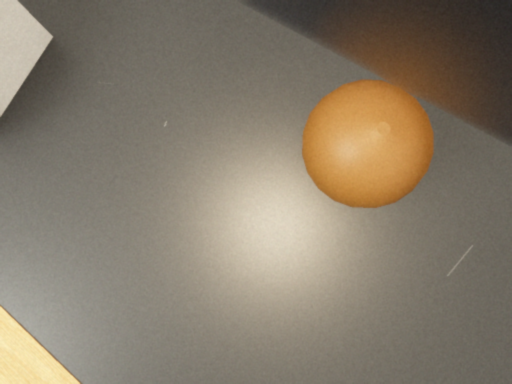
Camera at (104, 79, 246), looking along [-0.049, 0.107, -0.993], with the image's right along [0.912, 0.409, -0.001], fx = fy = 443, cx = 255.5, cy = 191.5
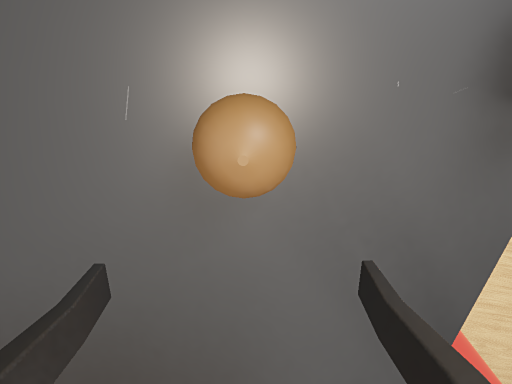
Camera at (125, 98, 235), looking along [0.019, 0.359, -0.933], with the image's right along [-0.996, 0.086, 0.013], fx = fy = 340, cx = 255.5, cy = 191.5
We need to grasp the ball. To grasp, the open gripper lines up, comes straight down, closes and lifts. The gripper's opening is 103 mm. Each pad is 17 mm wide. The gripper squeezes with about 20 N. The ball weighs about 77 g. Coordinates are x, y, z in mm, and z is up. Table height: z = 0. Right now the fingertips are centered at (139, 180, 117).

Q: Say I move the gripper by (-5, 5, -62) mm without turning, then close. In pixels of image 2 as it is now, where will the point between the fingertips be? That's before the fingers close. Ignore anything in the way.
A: (249, 222)

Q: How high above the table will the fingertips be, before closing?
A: 56 mm

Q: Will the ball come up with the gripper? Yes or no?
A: No
